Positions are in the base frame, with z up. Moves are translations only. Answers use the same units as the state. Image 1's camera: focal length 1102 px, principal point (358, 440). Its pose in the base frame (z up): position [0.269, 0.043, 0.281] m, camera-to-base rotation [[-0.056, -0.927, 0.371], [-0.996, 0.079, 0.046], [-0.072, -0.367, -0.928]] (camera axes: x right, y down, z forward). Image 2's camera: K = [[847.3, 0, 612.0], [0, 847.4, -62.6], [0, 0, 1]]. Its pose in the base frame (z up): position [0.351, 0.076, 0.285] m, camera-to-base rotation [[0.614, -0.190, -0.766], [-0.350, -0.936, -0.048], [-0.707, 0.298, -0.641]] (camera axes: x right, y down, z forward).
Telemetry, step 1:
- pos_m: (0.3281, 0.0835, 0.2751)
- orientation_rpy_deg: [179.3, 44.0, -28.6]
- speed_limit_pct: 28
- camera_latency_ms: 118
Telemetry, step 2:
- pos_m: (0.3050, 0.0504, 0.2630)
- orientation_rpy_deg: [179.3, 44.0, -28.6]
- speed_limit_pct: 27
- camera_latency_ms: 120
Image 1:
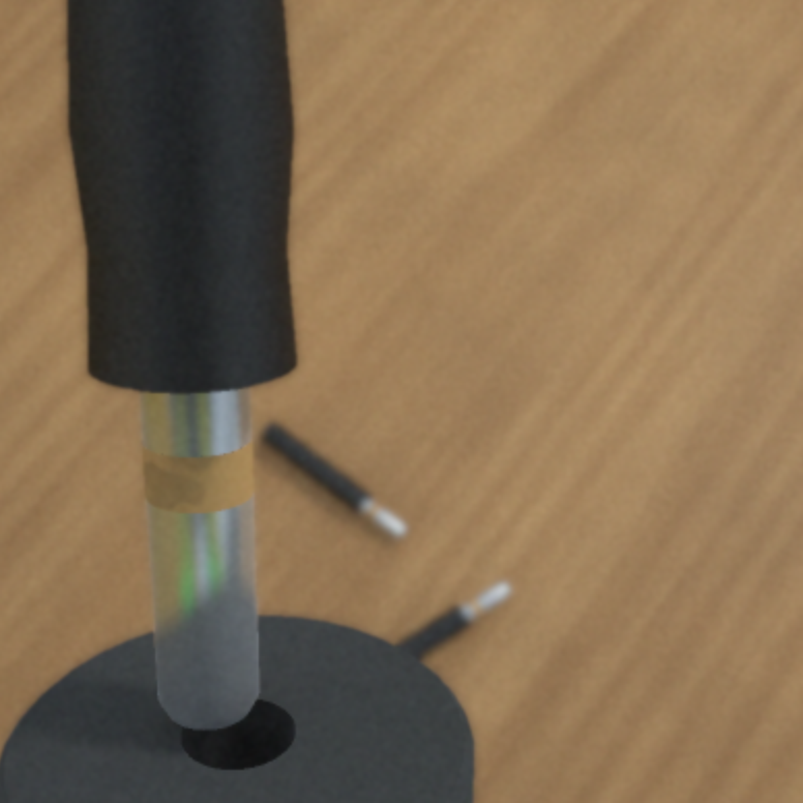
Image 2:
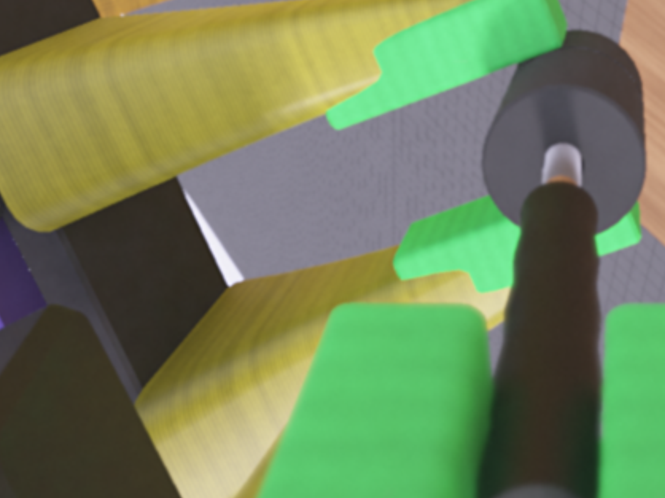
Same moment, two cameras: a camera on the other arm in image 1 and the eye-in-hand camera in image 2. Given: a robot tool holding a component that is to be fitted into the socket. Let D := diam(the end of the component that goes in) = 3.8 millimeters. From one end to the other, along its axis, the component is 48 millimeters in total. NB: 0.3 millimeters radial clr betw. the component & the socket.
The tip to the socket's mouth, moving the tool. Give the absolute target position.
(0.3040, 0.0494, 0.2626)
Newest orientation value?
[179.3, 44.0, -28.6]
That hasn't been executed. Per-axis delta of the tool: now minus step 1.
(-0.0231, -0.0331, -0.0121)
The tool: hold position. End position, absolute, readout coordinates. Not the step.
(0.3050, 0.0504, 0.2630)
